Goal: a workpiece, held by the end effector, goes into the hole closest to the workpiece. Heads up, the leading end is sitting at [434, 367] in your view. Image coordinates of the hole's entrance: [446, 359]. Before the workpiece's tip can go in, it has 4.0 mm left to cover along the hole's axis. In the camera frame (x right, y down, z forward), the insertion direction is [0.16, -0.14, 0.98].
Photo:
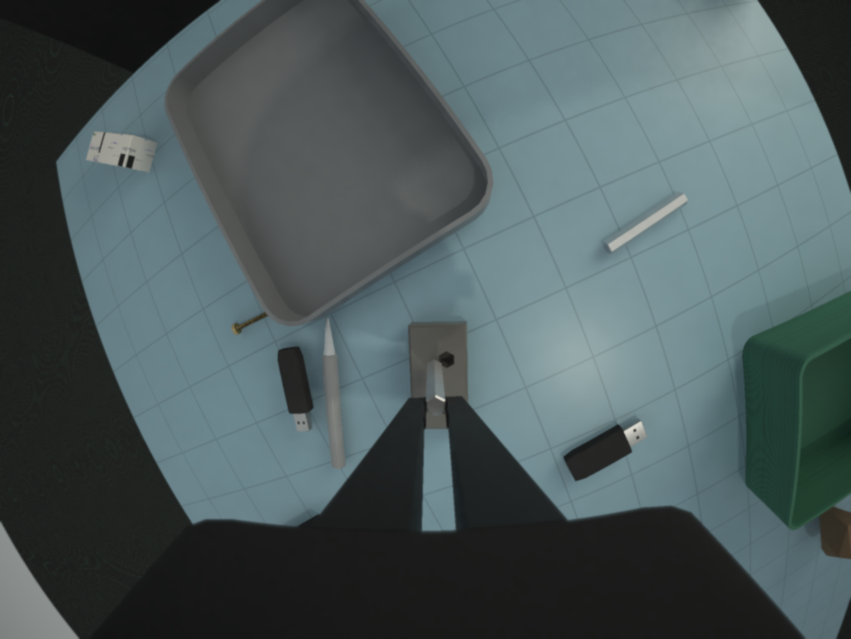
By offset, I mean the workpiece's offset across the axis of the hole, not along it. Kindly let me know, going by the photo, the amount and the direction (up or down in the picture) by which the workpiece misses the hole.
Down, 3 mm
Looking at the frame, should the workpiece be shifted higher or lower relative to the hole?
Higher
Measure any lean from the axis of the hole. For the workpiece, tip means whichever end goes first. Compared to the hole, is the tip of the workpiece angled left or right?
Left.
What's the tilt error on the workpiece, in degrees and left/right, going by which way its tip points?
7° left
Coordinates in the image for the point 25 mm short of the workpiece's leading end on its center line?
[434, 381]
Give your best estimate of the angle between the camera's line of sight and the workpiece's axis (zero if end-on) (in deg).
15
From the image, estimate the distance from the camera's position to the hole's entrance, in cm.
20.6 cm
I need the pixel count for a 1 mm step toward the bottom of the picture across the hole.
1.9
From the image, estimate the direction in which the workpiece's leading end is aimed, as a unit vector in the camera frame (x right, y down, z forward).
[0.04, -0.14, 0.99]
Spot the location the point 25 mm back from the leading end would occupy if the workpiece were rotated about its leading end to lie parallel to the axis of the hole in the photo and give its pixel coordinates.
[428, 381]
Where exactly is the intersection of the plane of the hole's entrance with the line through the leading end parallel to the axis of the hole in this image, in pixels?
[435, 365]
